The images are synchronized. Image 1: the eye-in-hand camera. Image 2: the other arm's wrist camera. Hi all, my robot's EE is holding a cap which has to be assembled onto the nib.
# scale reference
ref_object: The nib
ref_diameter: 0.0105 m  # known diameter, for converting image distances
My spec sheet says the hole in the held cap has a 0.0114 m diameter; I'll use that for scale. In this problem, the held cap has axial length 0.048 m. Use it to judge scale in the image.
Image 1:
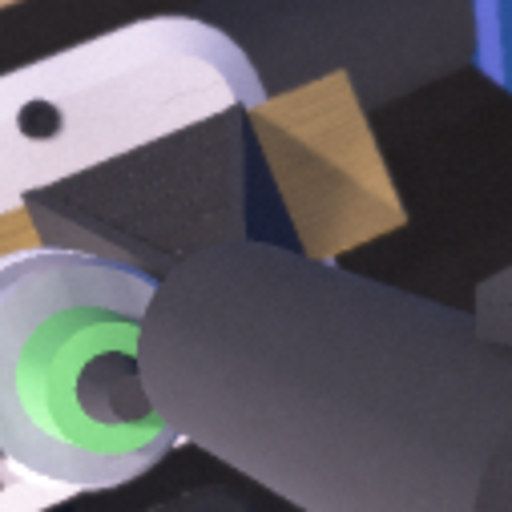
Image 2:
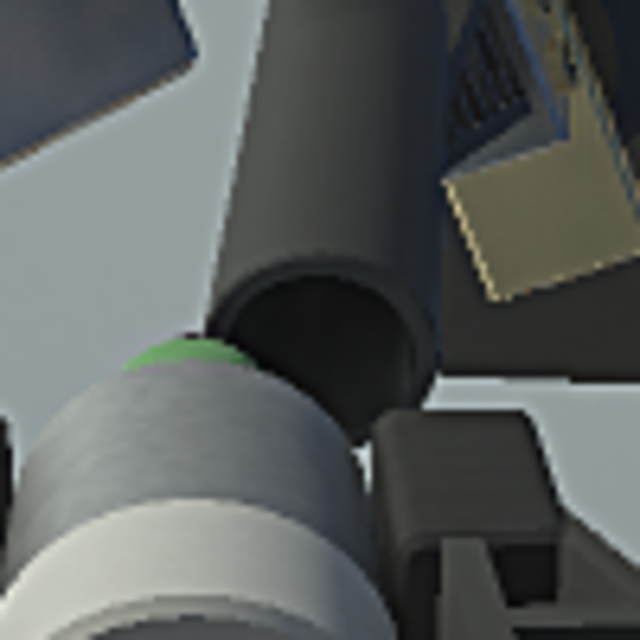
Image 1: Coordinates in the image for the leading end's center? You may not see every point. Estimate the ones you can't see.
(236, 343)
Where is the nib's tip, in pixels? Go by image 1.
(132, 398)
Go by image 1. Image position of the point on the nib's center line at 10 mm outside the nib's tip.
(158, 411)
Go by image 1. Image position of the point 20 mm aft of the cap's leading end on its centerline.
(359, 401)
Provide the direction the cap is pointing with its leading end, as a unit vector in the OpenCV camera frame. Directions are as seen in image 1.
[-0.49, -0.09, 0.87]
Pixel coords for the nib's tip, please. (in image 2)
(191, 358)
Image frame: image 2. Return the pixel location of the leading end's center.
(320, 357)
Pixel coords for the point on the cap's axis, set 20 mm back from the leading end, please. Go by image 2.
(337, 197)
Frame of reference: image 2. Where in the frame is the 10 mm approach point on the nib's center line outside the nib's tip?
(191, 297)
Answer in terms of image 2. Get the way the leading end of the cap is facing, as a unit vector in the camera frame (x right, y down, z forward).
[-0.11, 0.35, -0.93]
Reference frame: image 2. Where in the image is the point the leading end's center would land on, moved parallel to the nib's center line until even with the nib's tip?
(321, 368)
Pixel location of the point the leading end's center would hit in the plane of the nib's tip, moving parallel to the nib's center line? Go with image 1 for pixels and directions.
(230, 342)
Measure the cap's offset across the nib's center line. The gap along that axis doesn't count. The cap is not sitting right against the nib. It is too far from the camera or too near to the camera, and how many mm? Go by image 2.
Too far from the camera, by 1.2 mm.
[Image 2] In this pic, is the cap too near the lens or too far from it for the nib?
Too far
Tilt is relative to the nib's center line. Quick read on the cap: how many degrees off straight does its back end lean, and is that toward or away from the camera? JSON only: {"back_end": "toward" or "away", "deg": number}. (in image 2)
{"back_end": "toward", "deg": 10}
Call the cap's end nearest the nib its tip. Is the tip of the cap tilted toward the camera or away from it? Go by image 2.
away
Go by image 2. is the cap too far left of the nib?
no
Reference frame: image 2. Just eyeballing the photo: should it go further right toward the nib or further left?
It should go further left.
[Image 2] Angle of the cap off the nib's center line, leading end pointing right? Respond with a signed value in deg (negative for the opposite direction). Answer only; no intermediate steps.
-7
